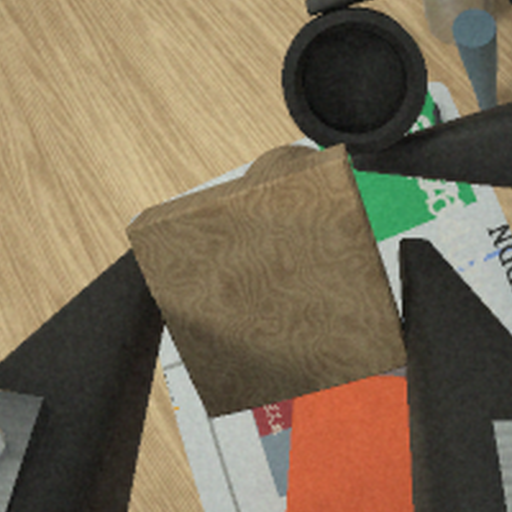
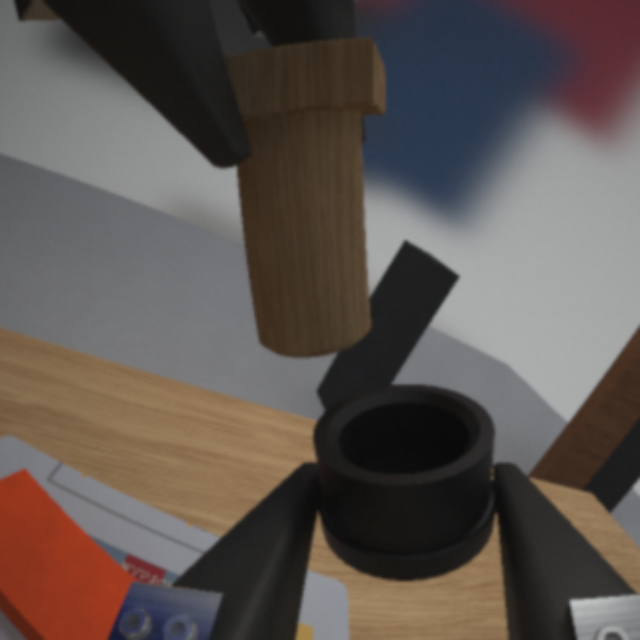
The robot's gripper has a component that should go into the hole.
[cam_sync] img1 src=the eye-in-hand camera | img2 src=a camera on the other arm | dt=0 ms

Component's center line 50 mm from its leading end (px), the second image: [296, 112]
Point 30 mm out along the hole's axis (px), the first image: [360, 94]
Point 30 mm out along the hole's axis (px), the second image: [397, 276]
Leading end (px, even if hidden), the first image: [294, 196]
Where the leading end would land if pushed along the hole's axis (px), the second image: [320, 378]
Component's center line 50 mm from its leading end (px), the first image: [276, 274]
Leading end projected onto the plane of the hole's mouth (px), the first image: [297, 186]
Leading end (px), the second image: [315, 337]
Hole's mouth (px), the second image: [403, 426]
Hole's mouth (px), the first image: [355, 82]

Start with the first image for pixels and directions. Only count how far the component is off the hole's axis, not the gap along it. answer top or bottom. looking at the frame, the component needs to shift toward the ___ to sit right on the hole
top

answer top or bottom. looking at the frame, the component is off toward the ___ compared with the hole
bottom

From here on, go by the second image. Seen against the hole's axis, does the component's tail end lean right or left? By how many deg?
0°
